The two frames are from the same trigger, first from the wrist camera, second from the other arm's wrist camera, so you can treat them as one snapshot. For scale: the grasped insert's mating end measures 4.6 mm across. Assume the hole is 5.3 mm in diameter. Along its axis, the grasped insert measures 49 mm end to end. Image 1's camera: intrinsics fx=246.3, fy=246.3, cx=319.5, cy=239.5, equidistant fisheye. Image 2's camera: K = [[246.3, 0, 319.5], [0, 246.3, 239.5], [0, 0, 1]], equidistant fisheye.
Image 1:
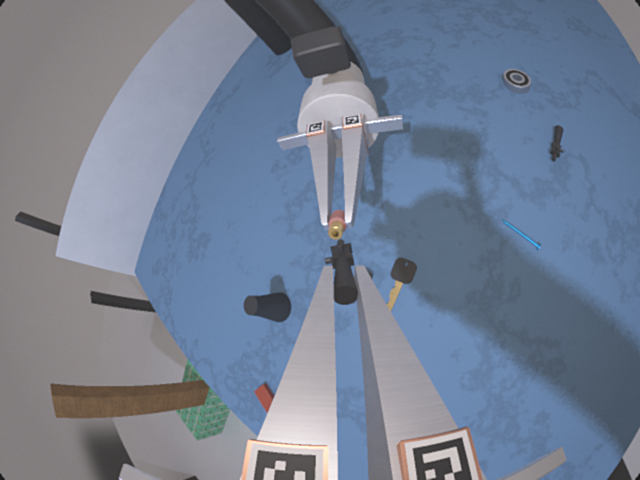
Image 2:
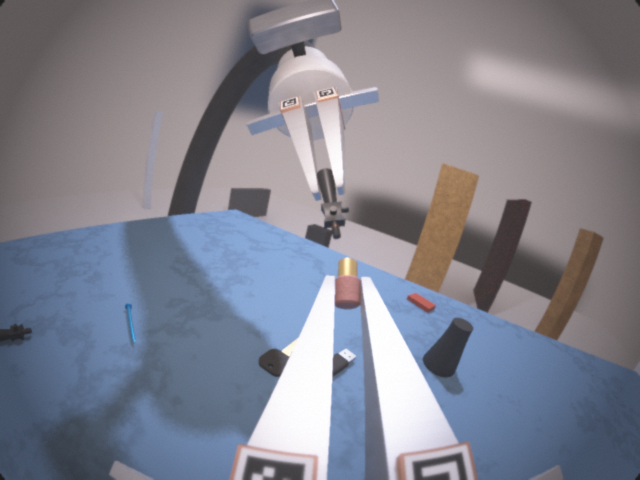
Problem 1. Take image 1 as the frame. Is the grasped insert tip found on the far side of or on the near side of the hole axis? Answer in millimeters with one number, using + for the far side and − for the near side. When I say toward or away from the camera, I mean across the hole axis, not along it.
-4
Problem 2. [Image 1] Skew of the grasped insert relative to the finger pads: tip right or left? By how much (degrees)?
0 degrees
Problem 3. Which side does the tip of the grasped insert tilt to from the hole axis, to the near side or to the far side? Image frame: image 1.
Far side
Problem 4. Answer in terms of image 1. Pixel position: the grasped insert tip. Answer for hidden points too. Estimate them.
(340, 242)
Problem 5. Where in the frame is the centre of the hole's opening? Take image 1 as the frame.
(335, 233)
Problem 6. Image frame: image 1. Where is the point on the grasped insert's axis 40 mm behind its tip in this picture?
(344, 283)
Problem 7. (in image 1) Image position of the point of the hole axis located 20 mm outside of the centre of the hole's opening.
(330, 251)
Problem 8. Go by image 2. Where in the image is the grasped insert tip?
(337, 237)
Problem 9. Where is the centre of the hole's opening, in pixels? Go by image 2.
(347, 262)
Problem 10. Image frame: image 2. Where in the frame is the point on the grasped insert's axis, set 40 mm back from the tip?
(327, 184)
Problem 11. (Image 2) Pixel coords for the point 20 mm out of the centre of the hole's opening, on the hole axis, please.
(347, 230)
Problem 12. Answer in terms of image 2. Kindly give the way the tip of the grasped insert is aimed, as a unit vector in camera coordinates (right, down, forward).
[0.12, 0.85, -0.51]
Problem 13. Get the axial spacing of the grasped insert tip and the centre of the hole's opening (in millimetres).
14 mm
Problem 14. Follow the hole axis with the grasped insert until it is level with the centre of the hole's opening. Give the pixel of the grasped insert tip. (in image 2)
(336, 260)
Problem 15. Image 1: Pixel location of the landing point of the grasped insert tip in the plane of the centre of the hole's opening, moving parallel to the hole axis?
(343, 230)
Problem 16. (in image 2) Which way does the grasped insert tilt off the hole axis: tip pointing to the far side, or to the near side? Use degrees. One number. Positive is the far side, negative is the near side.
3
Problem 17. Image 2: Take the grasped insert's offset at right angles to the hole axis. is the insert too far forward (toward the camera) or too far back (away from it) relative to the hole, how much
too far forward, 2 mm
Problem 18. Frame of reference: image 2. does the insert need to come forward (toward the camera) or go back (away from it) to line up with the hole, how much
back, 2 mm
